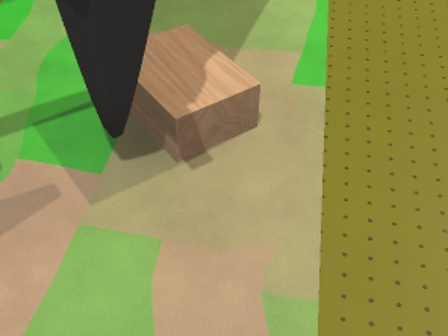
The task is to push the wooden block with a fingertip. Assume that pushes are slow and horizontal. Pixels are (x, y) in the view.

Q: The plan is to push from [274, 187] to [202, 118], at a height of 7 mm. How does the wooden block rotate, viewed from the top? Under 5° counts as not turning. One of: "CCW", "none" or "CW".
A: none
